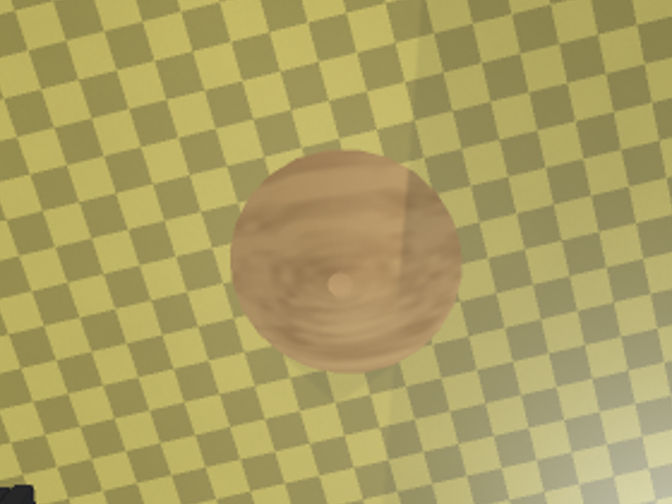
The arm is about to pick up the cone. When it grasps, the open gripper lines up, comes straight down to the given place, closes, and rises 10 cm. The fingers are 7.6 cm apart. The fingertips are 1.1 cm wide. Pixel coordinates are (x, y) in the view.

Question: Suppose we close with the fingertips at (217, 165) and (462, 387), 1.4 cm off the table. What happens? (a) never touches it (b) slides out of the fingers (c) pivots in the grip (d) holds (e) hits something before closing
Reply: b
